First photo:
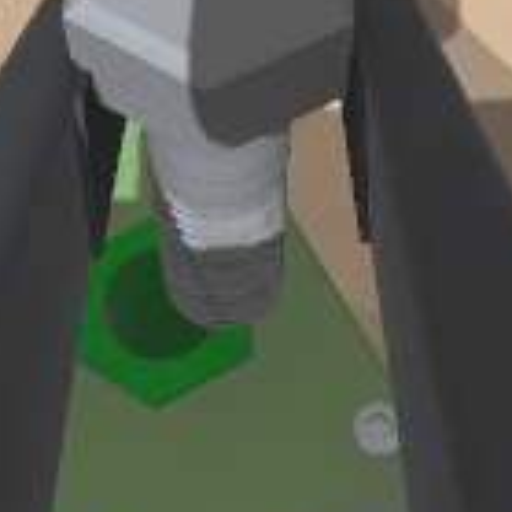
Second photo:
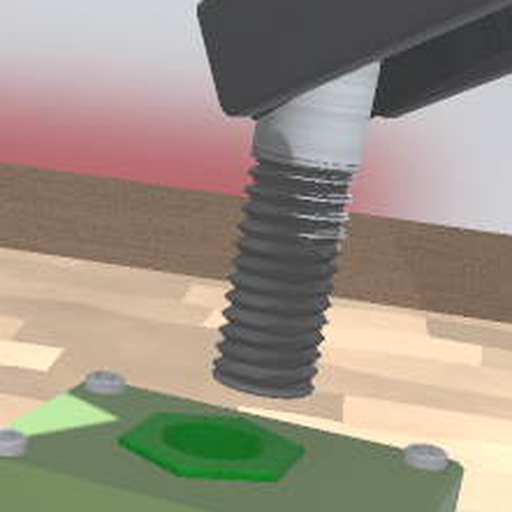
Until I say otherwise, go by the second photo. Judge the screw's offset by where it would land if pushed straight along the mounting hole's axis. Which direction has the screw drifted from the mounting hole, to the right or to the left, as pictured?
It has drifted to the right.
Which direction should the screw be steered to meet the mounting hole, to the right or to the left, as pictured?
It should be steered to the left.
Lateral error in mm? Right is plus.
5.9 mm
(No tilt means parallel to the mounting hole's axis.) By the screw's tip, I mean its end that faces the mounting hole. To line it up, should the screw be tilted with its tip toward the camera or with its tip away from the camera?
Tilt it 2° with its tip away from the camera.
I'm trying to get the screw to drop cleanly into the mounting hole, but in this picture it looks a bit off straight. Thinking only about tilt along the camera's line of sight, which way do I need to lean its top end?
Toward the camera
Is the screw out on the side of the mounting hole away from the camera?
Yes
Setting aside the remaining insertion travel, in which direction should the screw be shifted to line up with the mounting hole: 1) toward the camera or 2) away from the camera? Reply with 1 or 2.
1
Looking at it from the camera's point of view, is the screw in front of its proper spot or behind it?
behind
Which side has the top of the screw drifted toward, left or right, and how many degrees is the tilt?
Right, 2°
